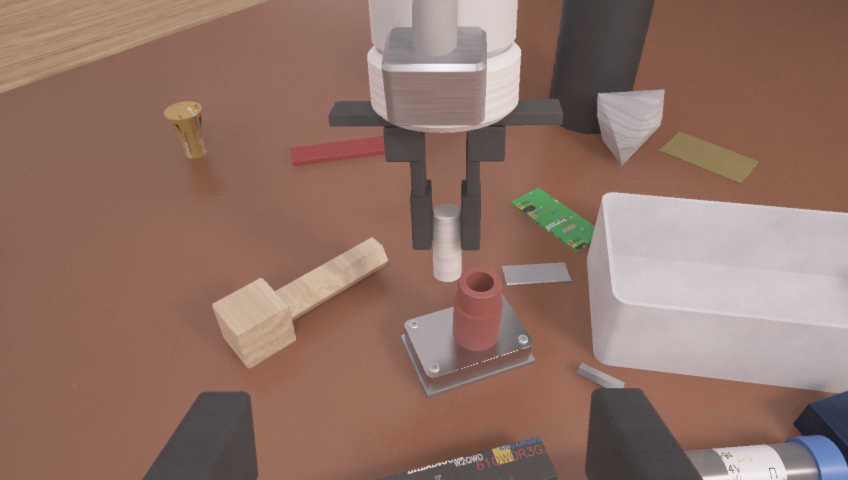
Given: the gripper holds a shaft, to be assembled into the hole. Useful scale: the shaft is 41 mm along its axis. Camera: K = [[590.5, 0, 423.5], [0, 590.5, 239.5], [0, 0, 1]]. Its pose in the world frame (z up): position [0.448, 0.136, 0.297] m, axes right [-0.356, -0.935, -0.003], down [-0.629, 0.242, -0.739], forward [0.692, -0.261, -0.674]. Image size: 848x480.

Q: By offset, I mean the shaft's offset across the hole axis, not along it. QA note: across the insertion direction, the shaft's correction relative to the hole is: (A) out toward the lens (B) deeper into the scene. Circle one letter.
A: A
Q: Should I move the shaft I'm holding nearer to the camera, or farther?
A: I should move it nearer.
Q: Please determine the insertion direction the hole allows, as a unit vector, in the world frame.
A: [0.00, 0.00, -1.00]
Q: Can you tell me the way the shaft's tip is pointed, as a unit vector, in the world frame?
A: [-0.15, 0.02, -0.99]
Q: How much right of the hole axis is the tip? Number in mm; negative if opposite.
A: -18
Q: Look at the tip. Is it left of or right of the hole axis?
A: left
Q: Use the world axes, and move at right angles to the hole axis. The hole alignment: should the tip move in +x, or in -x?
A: -x
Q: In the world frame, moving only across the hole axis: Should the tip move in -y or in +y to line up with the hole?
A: -y
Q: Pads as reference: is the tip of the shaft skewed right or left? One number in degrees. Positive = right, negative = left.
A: 0
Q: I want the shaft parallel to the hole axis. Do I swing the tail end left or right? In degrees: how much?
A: right, 3°
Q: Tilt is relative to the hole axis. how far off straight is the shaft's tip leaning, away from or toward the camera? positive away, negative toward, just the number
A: -8°
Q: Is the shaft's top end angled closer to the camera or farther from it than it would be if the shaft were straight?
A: It's angled farther from the camera.
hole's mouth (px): (480, 281)
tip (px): (447, 274)
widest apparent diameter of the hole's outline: 28 px
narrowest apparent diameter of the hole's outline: 20 px
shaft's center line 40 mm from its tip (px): (446, 212)
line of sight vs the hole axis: 44°
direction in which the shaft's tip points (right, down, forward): [0.03, 0.83, 0.56]
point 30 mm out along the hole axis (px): (483, 241)
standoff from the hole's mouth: 2 mm
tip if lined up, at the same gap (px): (480, 278)
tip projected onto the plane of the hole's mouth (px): (447, 277)
